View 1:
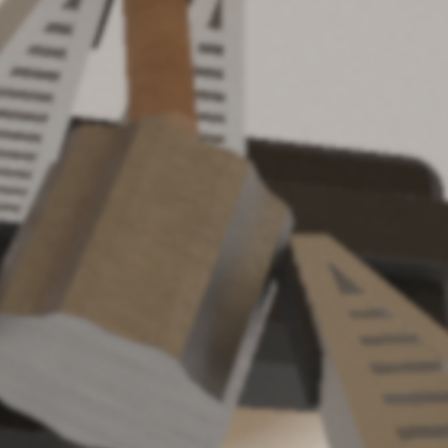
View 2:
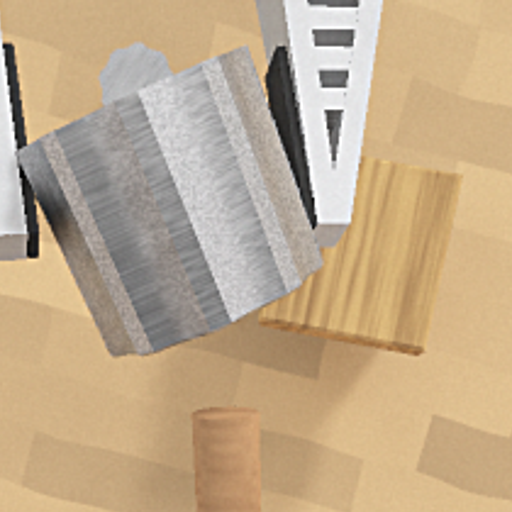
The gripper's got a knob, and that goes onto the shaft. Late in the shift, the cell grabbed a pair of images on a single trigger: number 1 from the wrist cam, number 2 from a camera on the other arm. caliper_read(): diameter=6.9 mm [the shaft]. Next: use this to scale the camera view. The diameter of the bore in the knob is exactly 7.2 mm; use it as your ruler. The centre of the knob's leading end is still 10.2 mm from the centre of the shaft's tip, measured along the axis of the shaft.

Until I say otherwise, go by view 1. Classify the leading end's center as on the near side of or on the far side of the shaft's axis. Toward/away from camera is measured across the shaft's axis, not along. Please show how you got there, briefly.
View 1: leading end at (171, 203), shaft at (164, 134)
View 2: leading end at (215, 308), shaft at (225, 412)
Let g be the gap along the axis, d the offset away from view 1's camera, and s the offset to the right in view 1
s ≈ 0.2 mm
In view 1 it looks 6.3 mm out along the axis: 0.78 g + 0.62 d = 6.3
In view 2 it looks 10.5 mm out along the axis: 0.98 g - 0.18 d + 0.06 s = 10.5
Solving: g = 10.2 mm, d = -2.7 mm
So: Near side
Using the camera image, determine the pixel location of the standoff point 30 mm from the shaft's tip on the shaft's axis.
(183, 409)
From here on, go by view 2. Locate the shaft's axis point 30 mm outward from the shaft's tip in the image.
(213, 87)
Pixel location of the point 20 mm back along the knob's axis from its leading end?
(131, 105)
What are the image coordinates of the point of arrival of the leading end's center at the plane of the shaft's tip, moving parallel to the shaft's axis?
(219, 408)
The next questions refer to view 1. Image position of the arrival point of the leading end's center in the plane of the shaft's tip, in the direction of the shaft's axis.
(165, 117)
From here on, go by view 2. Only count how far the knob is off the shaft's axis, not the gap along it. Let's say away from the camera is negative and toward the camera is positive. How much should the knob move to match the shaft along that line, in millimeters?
+2.5 mm
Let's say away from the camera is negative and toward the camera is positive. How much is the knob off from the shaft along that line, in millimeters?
-2.5 mm
